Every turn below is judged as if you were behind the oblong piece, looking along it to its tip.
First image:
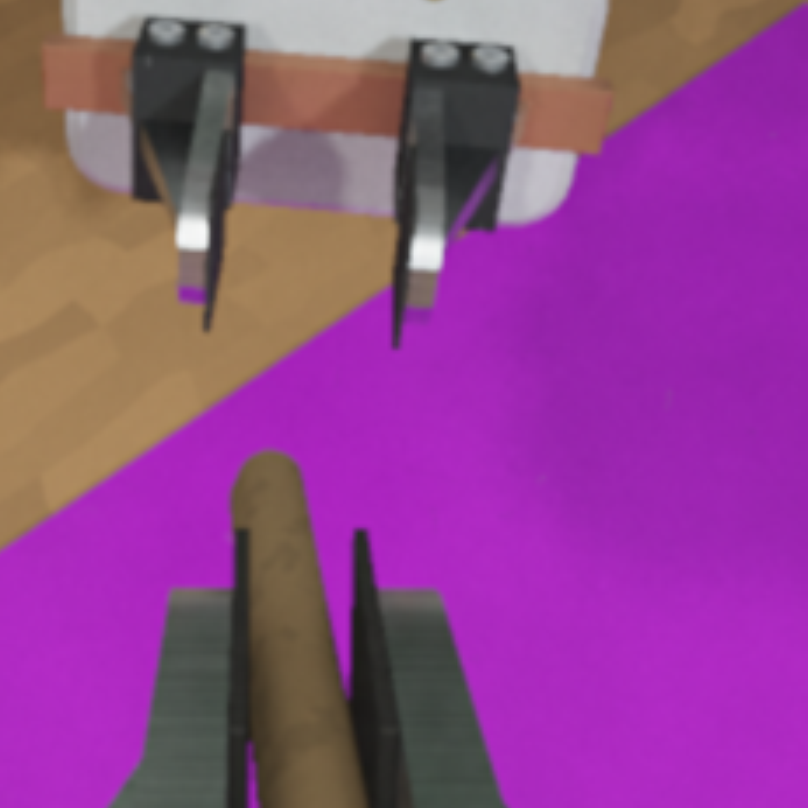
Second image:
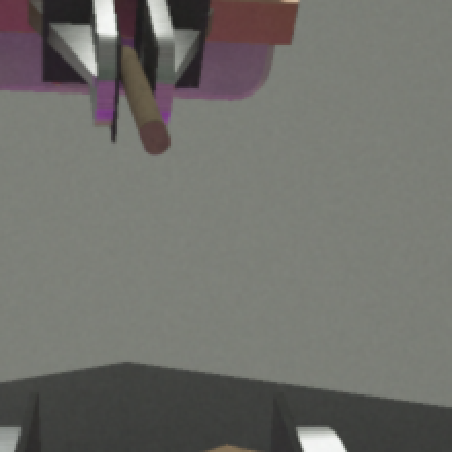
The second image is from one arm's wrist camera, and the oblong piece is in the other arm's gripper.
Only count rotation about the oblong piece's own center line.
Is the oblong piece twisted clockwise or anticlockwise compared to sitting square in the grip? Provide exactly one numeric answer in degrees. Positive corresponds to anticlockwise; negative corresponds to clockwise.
-22.4

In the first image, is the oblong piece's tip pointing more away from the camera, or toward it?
away
